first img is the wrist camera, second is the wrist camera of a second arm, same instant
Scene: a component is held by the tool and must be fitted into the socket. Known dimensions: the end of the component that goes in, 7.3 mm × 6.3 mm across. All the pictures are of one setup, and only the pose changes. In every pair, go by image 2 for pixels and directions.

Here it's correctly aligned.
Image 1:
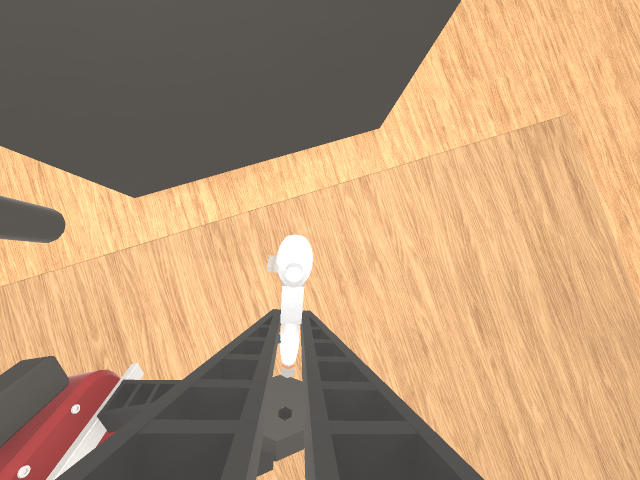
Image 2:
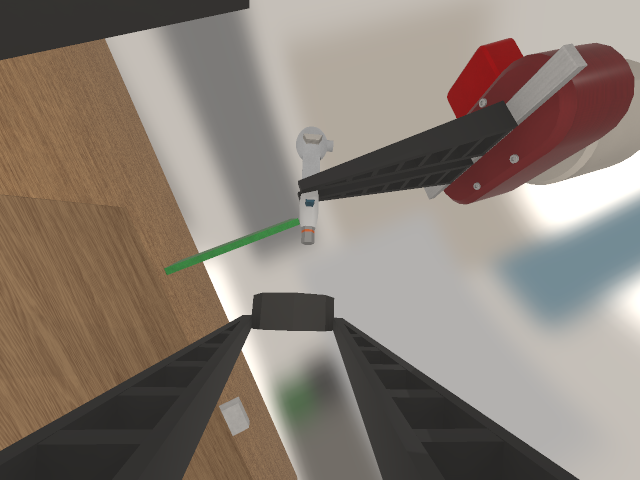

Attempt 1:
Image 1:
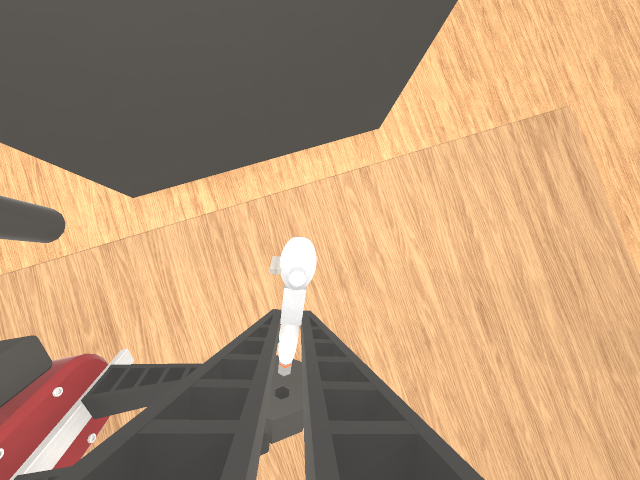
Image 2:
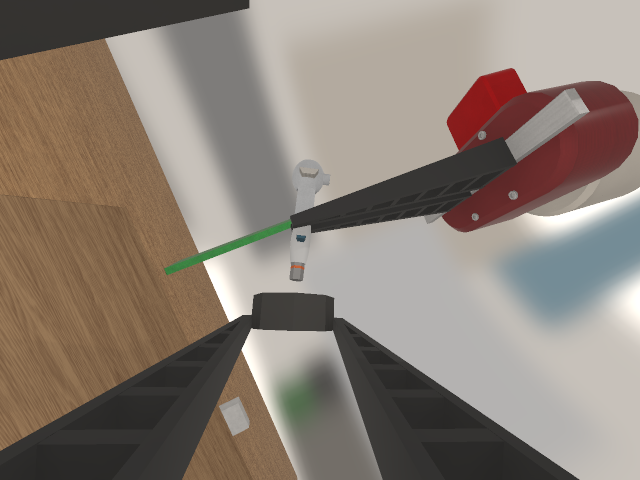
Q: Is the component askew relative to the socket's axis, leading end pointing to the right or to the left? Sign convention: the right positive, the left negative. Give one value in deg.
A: -4
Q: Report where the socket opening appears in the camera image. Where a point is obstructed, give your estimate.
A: (305, 297)
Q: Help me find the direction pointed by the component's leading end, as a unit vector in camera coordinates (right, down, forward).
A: [-0.09, 0.94, -0.34]

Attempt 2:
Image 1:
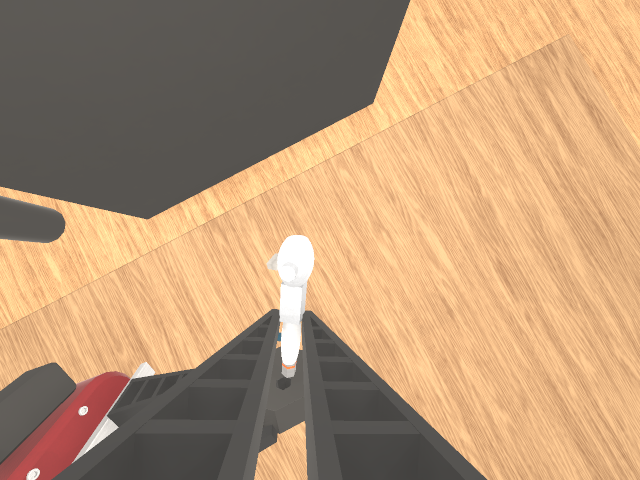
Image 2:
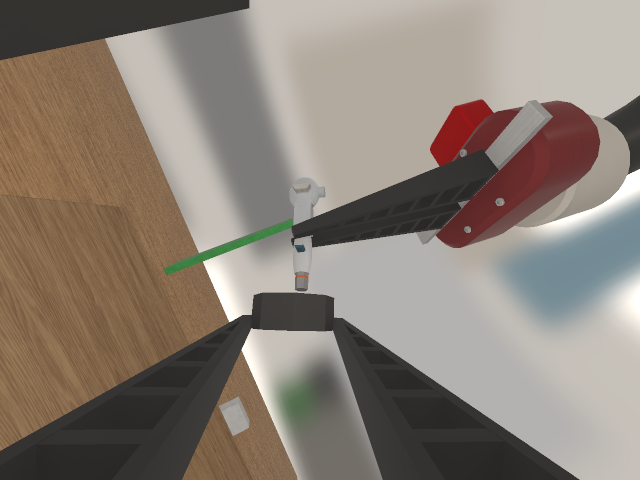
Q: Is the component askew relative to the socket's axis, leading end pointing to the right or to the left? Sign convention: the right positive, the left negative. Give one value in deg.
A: +1
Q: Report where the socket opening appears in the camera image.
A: (305, 297)
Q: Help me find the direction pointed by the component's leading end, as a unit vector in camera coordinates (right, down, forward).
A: [0.00, 0.89, -0.46]

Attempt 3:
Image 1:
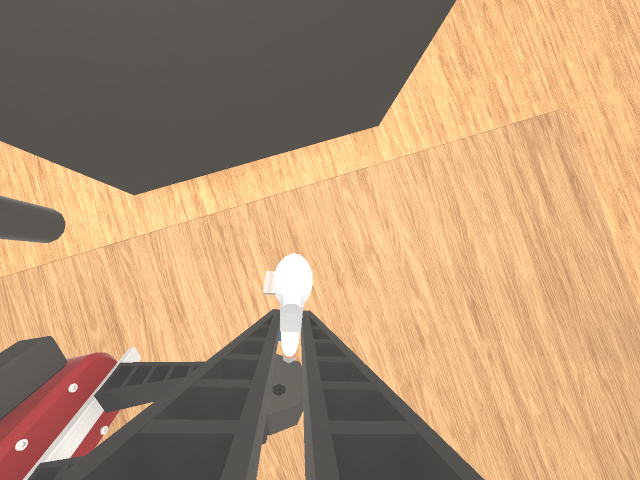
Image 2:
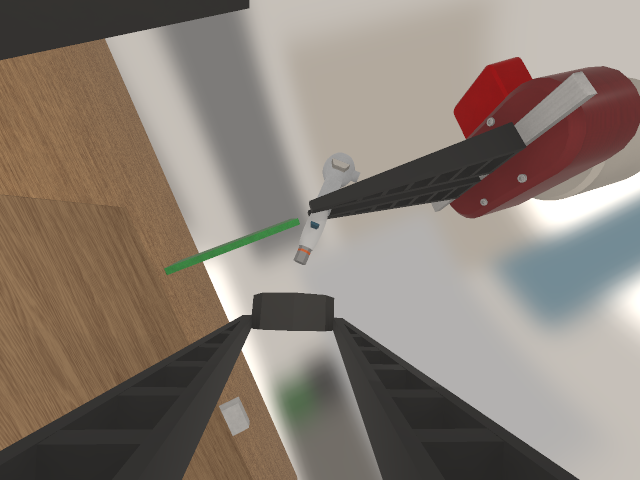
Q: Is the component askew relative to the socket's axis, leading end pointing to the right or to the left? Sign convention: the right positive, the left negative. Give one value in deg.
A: -20
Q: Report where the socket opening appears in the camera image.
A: (305, 297)
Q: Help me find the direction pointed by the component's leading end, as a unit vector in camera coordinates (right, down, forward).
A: [-0.37, 0.88, -0.29]

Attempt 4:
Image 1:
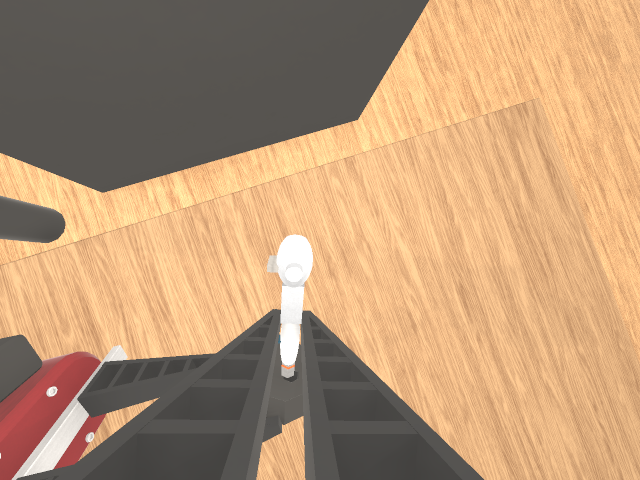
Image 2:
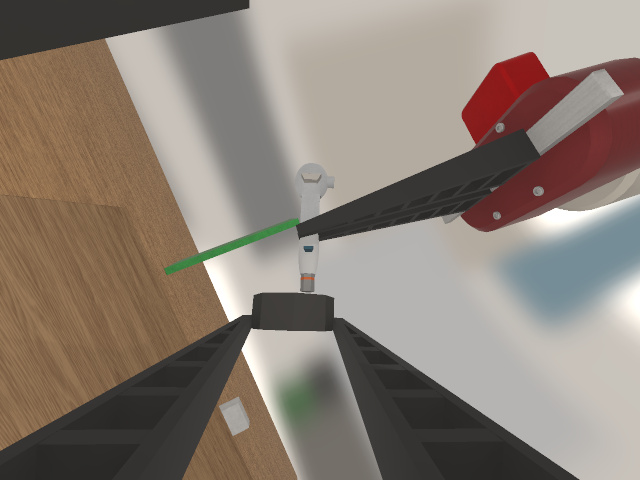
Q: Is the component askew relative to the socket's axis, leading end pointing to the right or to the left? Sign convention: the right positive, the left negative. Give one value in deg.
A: 0
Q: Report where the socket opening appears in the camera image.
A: (305, 297)
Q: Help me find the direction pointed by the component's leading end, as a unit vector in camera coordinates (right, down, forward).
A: [-0.03, 0.96, -0.28]
